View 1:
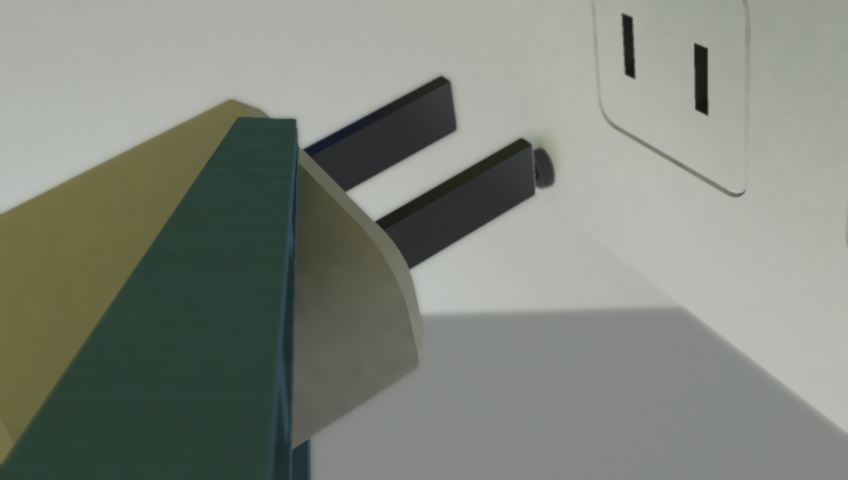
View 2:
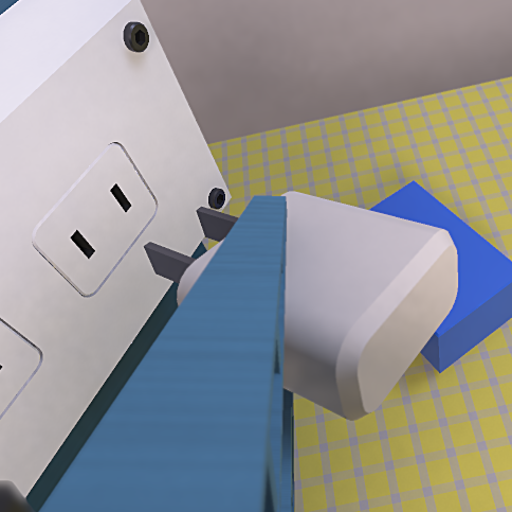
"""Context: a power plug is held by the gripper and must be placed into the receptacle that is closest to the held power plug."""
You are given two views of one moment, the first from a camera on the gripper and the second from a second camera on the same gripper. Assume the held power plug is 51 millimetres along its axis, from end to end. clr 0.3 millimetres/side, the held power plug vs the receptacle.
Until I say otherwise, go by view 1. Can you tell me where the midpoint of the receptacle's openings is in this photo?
[663, 62]
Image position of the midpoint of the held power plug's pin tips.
[490, 131]
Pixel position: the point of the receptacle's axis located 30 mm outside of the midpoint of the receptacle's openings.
[390, 145]
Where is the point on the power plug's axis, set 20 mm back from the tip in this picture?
[314, 231]
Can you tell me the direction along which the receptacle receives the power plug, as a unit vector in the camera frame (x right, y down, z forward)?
[0.91, -0.30, 0.28]
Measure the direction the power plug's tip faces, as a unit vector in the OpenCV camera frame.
[0.82, -0.48, 0.32]
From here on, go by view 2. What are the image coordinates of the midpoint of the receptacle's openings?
[102, 220]
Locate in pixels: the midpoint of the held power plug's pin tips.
[177, 238]
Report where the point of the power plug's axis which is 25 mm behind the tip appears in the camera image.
[276, 274]
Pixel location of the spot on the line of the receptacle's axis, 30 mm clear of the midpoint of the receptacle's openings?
[225, 255]
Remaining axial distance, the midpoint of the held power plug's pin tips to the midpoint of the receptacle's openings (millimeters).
19.9 mm
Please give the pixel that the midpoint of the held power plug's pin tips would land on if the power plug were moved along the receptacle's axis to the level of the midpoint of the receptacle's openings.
[97, 216]
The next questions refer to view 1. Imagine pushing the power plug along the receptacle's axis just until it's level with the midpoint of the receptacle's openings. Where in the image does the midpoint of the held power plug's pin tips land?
[664, 78]
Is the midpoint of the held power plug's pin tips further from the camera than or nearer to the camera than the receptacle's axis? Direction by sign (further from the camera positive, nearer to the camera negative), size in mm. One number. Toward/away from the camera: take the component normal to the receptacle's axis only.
0.5
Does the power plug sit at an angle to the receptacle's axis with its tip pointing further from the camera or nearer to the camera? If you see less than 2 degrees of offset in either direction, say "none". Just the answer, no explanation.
further
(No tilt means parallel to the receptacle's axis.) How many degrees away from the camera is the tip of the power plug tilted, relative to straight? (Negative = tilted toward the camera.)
4°
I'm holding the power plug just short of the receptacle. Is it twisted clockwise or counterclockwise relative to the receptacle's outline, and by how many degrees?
Clockwise, 15 degrees.
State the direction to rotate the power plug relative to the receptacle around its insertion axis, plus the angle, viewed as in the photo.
counterclockwise, 15°
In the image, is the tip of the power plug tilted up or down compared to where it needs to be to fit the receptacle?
up
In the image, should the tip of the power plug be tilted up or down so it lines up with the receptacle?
down
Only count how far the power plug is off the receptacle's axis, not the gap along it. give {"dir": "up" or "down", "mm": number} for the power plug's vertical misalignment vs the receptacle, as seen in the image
{"dir": "down", "mm": 1.6}
